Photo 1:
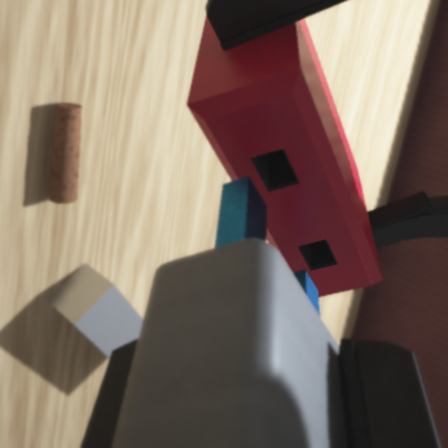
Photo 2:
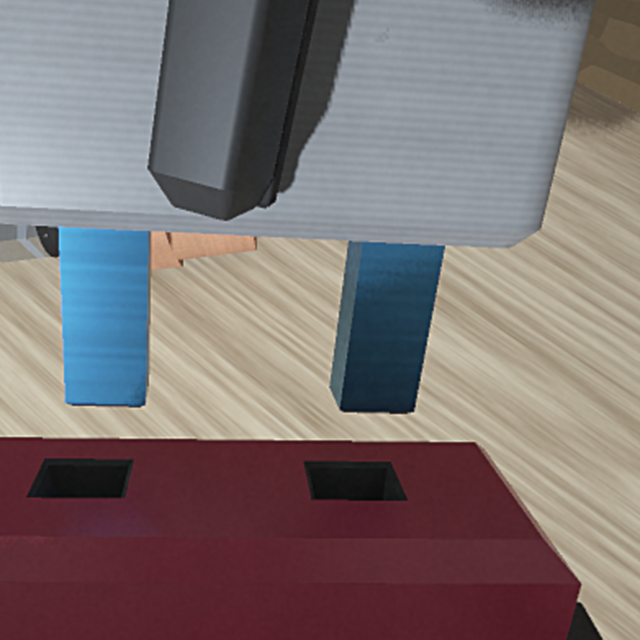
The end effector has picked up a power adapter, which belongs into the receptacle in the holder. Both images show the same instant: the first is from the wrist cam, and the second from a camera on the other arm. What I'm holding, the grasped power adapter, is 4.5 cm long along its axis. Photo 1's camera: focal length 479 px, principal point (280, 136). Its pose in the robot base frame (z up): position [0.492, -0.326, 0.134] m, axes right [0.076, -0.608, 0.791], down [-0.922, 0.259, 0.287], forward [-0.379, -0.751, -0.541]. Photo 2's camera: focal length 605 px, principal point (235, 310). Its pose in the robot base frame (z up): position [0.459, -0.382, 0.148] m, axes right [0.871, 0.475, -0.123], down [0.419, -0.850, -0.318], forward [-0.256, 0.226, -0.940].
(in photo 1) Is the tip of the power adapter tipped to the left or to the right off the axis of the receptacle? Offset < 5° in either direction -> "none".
none
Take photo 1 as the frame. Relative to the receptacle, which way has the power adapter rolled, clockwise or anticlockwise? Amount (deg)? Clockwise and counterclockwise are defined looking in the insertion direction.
anticlockwise, 3°
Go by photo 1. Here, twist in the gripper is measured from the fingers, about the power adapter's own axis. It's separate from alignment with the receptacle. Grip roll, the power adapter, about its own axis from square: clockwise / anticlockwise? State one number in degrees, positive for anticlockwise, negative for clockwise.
+24
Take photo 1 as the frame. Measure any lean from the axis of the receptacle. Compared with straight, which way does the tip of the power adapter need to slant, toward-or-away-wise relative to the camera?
Toward the camera
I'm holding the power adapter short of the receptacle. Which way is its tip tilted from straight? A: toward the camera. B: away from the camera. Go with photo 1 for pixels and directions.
B
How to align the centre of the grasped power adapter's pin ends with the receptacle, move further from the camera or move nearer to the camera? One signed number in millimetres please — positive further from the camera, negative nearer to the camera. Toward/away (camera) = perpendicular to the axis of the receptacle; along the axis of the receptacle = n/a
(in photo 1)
+1
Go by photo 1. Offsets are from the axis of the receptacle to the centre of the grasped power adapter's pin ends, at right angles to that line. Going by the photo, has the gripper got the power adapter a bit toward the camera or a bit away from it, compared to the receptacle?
A bit toward the camera, 1 mm.
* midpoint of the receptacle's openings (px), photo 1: (298, 216)
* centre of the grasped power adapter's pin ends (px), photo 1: (275, 240)
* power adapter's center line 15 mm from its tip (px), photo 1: (275, 330)
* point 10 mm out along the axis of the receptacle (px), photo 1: (302, 268)
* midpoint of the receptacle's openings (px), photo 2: (218, 478)
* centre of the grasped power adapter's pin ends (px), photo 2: (241, 401)
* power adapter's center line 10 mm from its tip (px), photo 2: (250, 287)
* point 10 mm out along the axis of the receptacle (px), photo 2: (220, 367)
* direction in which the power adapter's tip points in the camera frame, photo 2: [-0.06, 0.94, 0.34]
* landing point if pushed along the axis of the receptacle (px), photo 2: (239, 454)
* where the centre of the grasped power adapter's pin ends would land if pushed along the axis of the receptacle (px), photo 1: (274, 215)
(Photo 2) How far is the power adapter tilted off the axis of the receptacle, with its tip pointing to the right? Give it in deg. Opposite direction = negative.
-2
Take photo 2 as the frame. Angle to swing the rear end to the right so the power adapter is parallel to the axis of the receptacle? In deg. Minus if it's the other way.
-2
